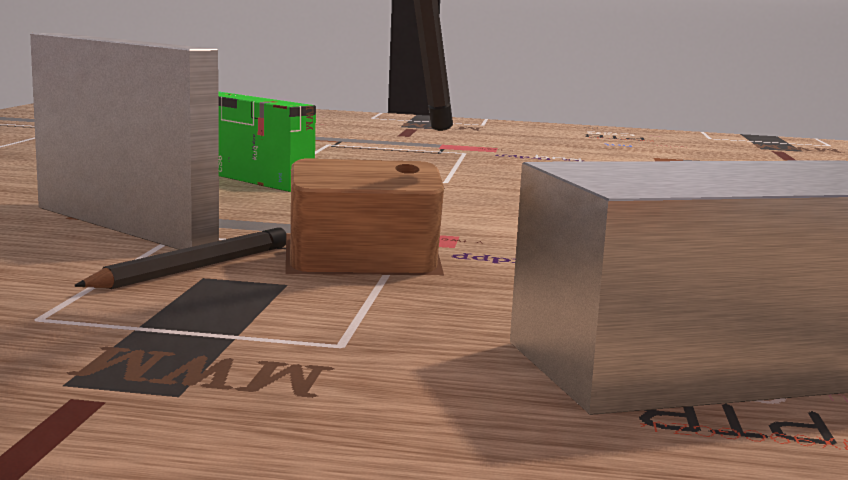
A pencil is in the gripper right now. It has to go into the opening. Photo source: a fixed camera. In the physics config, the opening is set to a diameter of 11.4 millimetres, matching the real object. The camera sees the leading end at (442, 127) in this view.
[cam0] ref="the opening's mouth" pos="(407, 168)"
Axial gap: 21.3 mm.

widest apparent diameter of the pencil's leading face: 18 px
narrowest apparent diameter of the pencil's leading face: 7 px
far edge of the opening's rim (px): (407, 164)
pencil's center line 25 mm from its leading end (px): (435, 75)
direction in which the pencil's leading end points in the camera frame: [0.13, 0.86, 0.49]
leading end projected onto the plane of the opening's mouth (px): (438, 170)

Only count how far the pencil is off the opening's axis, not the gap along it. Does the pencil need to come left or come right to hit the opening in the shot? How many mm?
Left, 15 mm

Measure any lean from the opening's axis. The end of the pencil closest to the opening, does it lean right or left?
It leans right.

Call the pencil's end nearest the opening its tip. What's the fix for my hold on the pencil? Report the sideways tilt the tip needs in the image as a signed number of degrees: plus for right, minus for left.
-11.5°

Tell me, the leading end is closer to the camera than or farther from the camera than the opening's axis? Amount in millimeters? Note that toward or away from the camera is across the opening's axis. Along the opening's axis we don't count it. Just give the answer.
1 mm farther

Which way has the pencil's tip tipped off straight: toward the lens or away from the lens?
Away from the lens, by 3.1°.

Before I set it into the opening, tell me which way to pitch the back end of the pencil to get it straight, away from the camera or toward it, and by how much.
Away from the camera by 3.1°
